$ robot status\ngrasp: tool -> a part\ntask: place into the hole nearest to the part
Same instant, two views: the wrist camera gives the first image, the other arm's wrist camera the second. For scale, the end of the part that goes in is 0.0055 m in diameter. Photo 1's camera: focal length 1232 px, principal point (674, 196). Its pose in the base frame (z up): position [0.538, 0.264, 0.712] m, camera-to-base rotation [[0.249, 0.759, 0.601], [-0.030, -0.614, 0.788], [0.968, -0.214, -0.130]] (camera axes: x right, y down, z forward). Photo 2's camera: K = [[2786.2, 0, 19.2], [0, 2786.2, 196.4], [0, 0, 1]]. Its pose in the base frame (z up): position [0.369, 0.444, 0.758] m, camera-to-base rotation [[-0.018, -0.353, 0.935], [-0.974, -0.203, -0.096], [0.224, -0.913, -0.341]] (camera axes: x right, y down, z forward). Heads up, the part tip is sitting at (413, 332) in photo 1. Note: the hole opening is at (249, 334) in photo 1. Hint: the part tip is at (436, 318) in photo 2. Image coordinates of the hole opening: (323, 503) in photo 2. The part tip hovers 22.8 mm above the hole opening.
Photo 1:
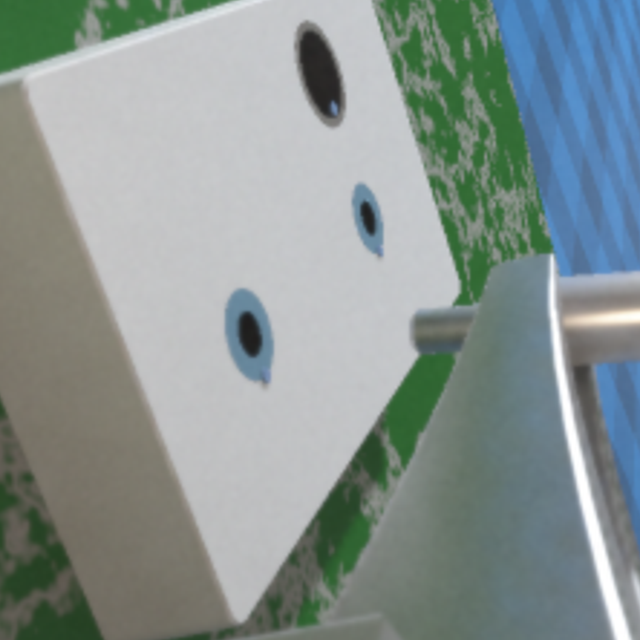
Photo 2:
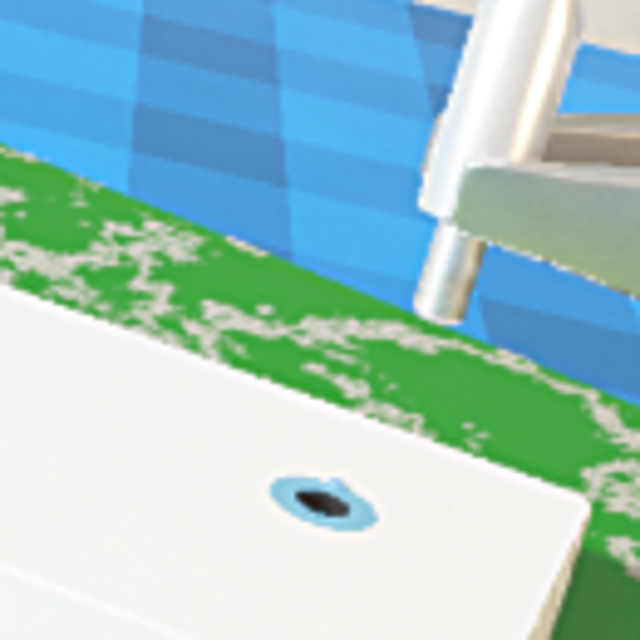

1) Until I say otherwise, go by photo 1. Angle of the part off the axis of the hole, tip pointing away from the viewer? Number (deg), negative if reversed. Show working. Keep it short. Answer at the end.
Tip at (413, 332)
20 mm back along its center line: (578, 320)
If it were straight, that would be at (573, 298)
The difference has a component of 2.1 px away from the viewer
At about 1.93 px/mm, that's 2.1 / 1.93 = 1.1 mm
Its back end leans asin(1.1 / 20) = 3° that way, so its tip points toward the viewer
So: -3

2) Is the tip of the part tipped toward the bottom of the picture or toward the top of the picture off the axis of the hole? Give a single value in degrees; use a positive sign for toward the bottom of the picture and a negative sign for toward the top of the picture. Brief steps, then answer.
Tip at (413, 332)
20 mm back along its center line: (578, 320)
If it were straight, that would be at (573, 298)
The difference has a component of 22.9 px toward the bottom of the picture
At about 8.46 px/mm, that's 22.9 / 8.46 = 2.7 mm
Its back end leans asin(2.7 / 20) = 8° that way, so its tip points toward the top of the picture
So: -8

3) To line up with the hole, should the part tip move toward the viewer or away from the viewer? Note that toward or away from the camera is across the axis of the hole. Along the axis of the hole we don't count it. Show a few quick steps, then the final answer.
Photo 1: tip at (413, 332), hole at (249, 334)
Photo 2: tip at (436, 318), hole at (323, 503)
Let g be the gap along the axis, d the offset away from photo 1's camera, and s the offset downward in photo 1
s ≈ 4.0 mm
In photo 1 it looks 18.2 mm out along the axis: 0.89 g + 0.46 d - 0.01 s = 18.2
In photo 2 it looks 5.7 mm across the axis (right is positive): -0.9 d + 0.44 s = 5.7
Solving: g = 22.8 mm, d = -4.4 mm
So: Away

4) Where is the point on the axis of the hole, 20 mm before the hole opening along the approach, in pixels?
(398, 302)

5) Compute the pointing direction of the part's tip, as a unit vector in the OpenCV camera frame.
[-0.99, 0.08, 0.08]

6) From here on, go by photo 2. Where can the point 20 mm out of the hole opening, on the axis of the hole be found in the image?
(374, 332)

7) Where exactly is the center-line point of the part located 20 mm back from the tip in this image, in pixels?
(494, 134)

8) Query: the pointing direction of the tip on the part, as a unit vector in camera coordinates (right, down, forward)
[-0.26, 0.94, 0.20]

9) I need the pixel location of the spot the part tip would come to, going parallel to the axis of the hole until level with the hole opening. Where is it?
(376, 513)

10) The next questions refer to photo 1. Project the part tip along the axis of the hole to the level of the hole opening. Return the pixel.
(238, 369)

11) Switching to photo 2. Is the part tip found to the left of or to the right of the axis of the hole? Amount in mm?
5.6 mm right

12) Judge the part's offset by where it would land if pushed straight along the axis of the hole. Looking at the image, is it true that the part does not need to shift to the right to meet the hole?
Yes
